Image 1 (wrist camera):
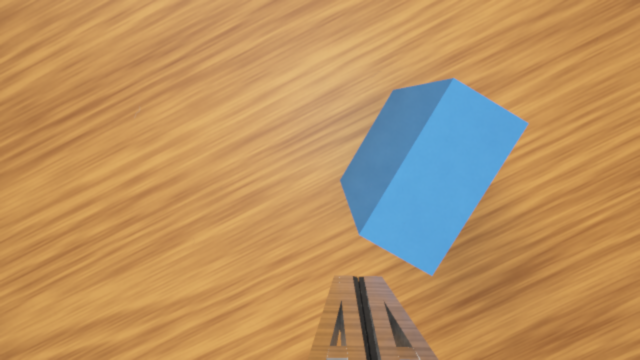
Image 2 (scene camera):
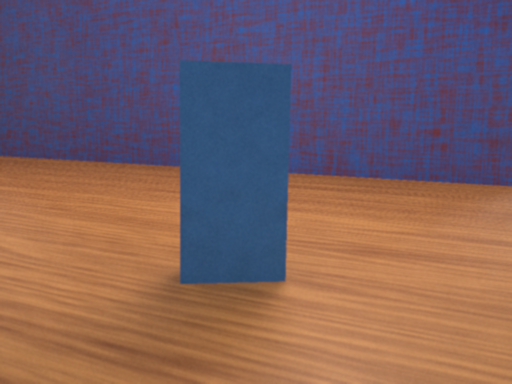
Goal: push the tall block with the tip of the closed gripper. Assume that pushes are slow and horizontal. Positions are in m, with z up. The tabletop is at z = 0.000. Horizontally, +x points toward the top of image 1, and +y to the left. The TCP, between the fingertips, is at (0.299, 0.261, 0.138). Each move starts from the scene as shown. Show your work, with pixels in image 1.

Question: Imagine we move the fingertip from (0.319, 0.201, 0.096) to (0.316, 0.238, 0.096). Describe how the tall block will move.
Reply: Center of mass: (407, 159)
Path: (551, 167) to (421, 178)
The push is 0.096 m up, and the edge of the base is 0.014 m past the center of mass.
Tipping takes table friction over about 0.1, and most tables have more.
Answer: It starts to tip over.

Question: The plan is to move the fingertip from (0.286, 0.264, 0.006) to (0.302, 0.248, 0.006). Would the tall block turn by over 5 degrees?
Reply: Center of mass: (407, 159)
Path: (325, 211) to (359, 178)
The line of the push goes through the center of mass.
That leaves almost no lever to turn it.
Answer: No.
